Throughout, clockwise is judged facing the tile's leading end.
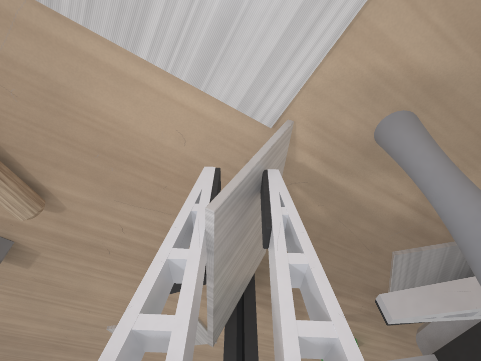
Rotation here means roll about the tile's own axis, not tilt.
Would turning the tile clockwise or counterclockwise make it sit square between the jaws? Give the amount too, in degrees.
Clockwise, 27 deg
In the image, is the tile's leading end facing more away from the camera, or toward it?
Away
